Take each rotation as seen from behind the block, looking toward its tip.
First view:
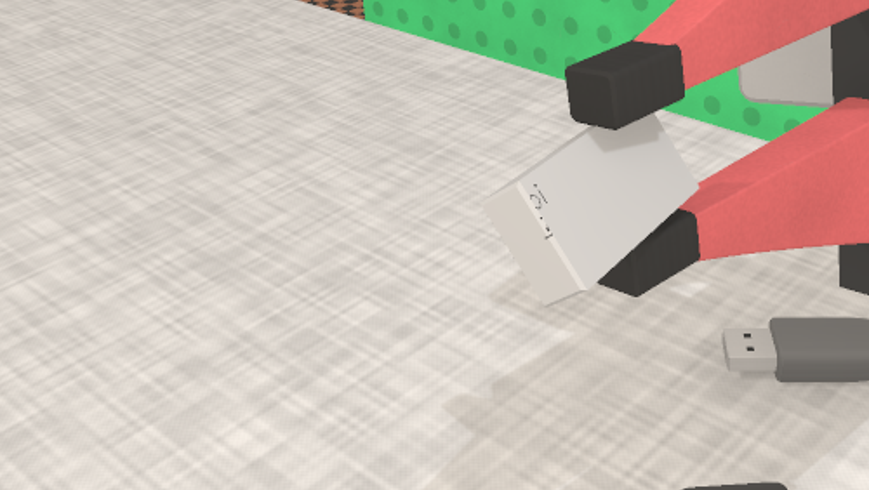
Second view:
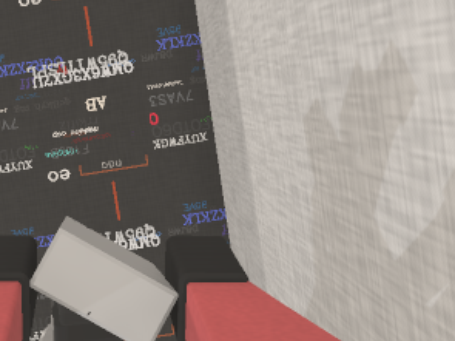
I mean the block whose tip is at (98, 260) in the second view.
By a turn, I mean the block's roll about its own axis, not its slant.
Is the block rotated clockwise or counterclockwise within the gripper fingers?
clockwise

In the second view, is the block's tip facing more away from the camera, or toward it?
away

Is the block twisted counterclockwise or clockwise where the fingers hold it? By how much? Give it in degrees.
29° clockwise
